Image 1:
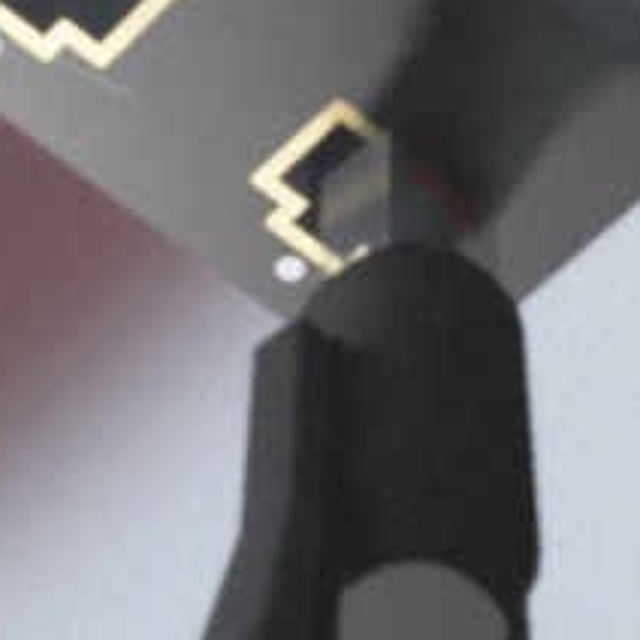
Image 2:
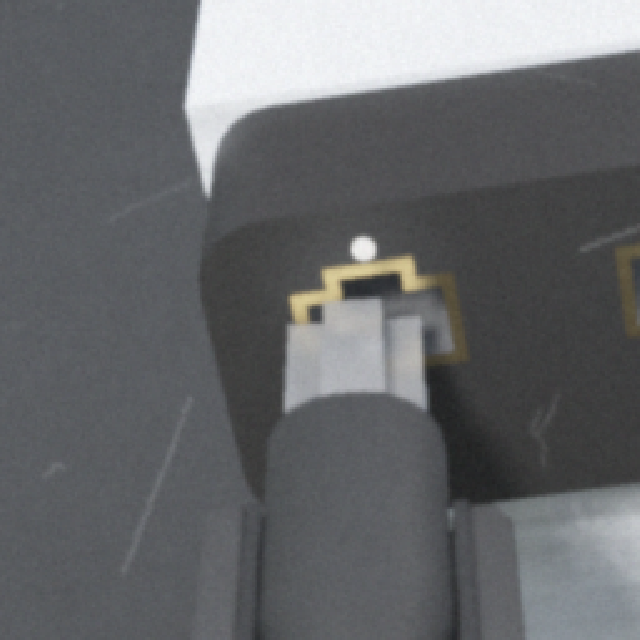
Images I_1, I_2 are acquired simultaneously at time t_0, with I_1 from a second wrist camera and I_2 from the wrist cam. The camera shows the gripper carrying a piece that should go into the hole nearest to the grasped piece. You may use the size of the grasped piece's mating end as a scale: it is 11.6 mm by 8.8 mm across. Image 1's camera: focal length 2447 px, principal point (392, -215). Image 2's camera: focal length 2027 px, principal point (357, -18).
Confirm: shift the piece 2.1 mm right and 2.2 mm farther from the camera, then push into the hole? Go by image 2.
Not yet. That move goes the wrong way. Roll the piece 5 degrees counterclockwise, as seen from its tail end. Move the piece 2.1 mm right and 2.2 mm closer to the camera. Then guide it straight in.
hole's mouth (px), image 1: (368, 195)
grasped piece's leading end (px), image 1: (409, 199)
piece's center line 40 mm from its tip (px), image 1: (413, 600)
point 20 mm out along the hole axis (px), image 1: (365, 373)
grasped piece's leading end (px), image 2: (357, 350)
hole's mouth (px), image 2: (380, 328)
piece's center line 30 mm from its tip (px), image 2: (357, 587)
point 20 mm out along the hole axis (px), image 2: (383, 476)
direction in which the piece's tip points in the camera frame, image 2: [0.00, -0.43, 0.90]
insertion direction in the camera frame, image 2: [0.00, -0.43, 0.90]
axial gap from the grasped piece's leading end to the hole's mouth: 0.1 mm
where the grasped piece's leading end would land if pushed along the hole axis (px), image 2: (357, 349)
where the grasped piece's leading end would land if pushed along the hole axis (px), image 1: (409, 198)
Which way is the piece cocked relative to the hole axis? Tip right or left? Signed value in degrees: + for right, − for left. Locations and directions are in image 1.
0
